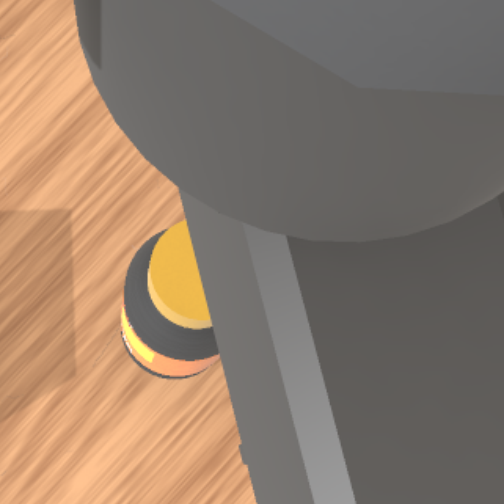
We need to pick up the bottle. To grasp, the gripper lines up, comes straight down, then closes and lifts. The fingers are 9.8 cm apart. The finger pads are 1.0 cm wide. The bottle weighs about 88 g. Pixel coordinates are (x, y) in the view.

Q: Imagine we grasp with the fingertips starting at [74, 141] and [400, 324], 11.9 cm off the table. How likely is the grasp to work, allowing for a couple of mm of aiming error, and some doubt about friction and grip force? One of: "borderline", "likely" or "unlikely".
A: unlikely
